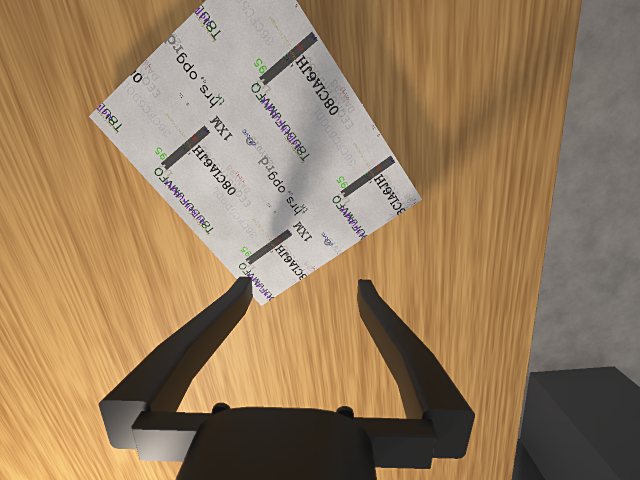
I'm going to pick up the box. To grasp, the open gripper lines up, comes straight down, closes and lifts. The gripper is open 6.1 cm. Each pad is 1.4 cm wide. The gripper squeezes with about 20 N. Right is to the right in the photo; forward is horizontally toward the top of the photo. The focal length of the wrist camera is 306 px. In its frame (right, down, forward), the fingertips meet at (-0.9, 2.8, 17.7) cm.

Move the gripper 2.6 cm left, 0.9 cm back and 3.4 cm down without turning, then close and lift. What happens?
It slips out as the fingers close.

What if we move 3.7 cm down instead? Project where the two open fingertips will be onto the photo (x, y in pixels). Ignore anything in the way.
(264, 261) and (352, 263)

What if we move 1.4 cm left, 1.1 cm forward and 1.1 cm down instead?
(232, 262) and (333, 264)
